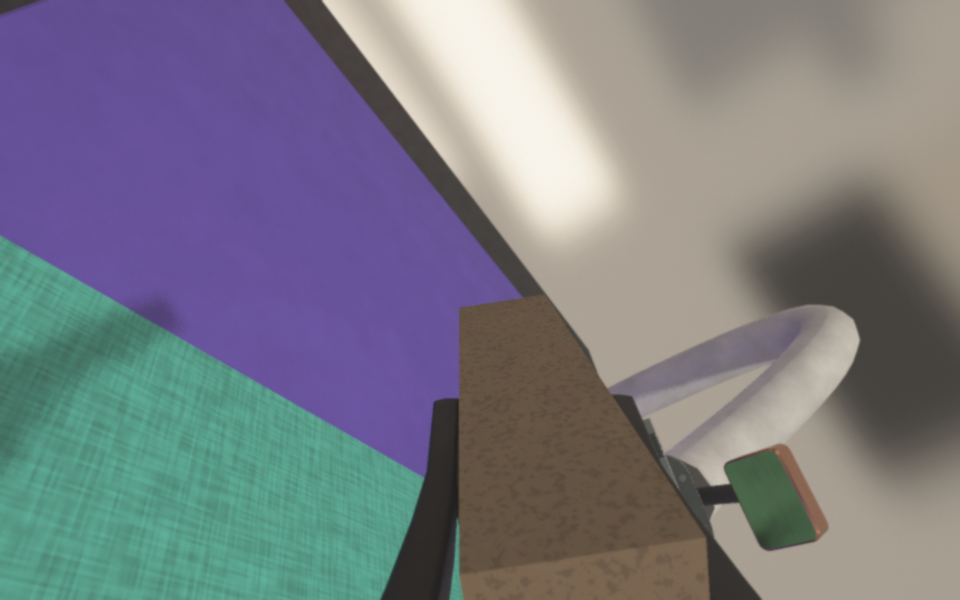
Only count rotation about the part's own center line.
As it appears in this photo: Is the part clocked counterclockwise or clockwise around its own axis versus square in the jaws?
counterclockwise
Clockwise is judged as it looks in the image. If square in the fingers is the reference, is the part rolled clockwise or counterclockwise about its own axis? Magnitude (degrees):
counterclockwise, 7 degrees
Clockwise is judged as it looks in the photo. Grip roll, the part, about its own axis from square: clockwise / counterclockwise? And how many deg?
counterclockwise, 7 degrees
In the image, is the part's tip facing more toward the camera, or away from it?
away
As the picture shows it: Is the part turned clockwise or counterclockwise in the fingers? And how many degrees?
counterclockwise, 7 degrees
